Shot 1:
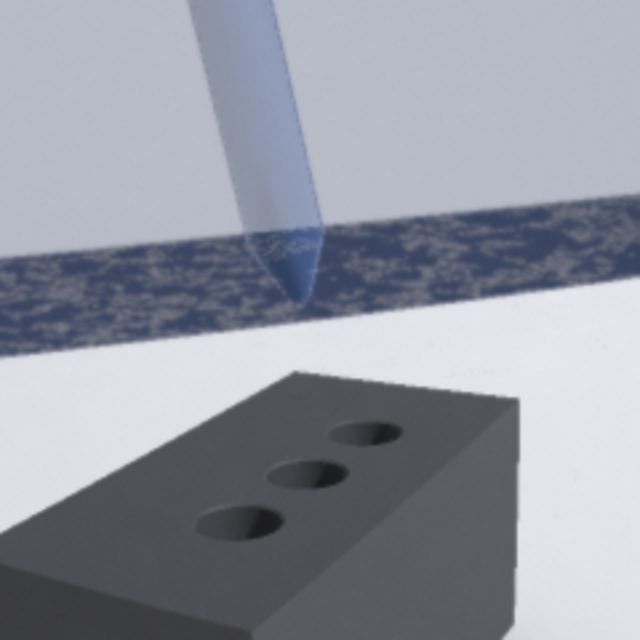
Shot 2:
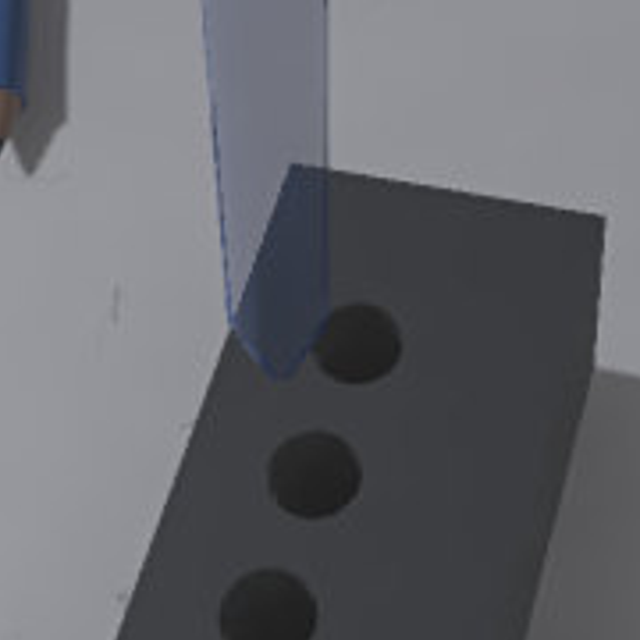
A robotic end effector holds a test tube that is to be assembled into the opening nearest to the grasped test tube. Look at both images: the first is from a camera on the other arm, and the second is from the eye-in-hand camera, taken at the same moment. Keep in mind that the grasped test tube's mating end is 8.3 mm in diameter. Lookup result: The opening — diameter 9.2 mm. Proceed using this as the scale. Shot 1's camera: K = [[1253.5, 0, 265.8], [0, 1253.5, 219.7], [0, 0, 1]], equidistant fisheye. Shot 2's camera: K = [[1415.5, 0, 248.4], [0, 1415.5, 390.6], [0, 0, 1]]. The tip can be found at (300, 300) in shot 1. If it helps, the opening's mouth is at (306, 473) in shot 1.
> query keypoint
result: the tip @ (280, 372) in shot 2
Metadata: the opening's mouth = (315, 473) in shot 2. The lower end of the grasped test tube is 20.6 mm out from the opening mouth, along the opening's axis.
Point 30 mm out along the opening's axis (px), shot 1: (297, 213)
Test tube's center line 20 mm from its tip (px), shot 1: (260, 128)
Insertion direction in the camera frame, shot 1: [0.04, 0.98, 0.18]
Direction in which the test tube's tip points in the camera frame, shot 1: [0.22, 0.91, 0.36]
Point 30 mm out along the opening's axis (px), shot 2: (263, 327)
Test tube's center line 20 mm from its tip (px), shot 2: (273, 198)
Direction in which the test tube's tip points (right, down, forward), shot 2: [0.04, 0.63, 0.77]
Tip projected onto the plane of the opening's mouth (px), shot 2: (314, 466)
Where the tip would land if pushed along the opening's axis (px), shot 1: (306, 476)

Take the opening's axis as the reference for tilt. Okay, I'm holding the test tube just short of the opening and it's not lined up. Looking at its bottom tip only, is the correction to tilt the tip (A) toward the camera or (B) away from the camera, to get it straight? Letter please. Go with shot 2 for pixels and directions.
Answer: B

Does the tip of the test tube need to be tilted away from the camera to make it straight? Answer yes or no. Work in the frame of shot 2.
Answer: yes

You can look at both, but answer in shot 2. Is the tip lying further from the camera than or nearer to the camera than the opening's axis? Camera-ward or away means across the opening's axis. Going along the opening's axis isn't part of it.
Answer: Further

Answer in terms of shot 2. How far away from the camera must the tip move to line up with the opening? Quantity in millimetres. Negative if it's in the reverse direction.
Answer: -0.8

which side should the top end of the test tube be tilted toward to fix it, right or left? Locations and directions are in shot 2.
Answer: left

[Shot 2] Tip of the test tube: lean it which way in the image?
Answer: Right

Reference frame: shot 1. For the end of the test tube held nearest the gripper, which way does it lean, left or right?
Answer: left
